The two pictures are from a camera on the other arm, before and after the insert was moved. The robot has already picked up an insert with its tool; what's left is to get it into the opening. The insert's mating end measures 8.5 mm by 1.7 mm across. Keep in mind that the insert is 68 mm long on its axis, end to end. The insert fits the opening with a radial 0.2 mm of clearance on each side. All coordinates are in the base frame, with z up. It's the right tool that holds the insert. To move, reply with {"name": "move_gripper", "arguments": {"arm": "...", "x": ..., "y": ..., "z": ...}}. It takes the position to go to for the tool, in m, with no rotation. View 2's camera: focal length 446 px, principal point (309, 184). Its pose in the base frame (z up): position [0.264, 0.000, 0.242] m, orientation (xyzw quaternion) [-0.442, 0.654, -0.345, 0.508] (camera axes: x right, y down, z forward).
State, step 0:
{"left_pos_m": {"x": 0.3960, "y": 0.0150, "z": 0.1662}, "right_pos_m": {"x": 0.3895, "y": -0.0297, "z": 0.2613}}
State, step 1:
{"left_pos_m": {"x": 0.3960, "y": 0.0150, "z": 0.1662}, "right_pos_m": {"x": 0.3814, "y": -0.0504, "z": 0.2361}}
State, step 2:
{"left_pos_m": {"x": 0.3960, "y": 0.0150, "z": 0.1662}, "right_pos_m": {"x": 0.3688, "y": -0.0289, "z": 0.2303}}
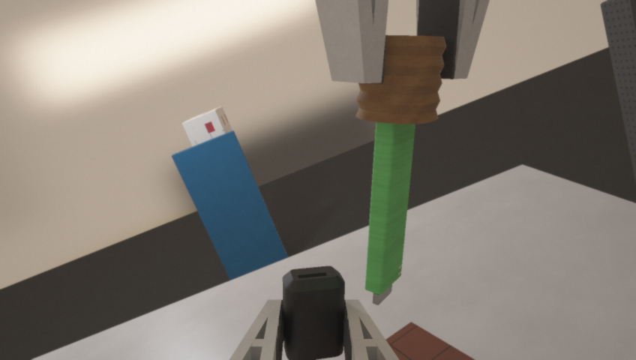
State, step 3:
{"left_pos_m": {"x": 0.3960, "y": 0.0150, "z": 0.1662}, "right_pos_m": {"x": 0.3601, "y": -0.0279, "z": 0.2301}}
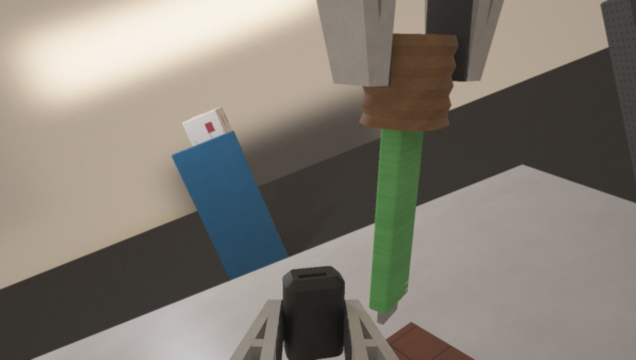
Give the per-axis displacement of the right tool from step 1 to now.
{"x": -0.0213, "y": 0.0225, "z": -0.0060}
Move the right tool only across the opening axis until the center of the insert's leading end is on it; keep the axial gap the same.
{"name": "move_gripper", "arguments": {"arm": "right", "x": 0.3837, "y": -0.0127, "z": 0.2374}}
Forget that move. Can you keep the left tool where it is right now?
{"name": "move_gripper", "arguments": {"arm": "left", "x": 0.3960, "y": 0.0150, "z": 0.1662}}
